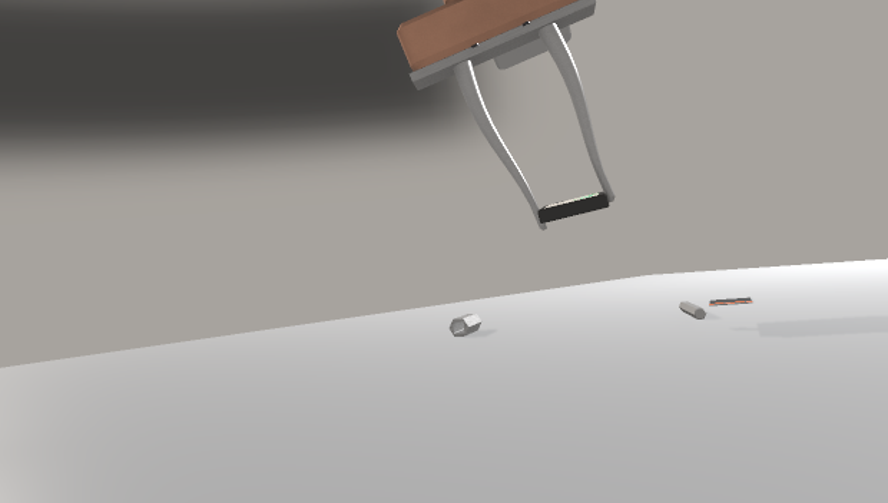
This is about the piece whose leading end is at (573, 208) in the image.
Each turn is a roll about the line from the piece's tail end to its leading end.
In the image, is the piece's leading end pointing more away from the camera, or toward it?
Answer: toward
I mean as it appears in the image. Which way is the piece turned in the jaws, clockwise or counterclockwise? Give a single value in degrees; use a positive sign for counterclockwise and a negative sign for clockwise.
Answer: -9
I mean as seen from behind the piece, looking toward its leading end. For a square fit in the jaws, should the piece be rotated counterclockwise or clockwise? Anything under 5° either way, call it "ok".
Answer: clockwise
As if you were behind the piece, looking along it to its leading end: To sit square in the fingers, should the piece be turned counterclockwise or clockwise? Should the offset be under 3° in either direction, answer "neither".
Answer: clockwise
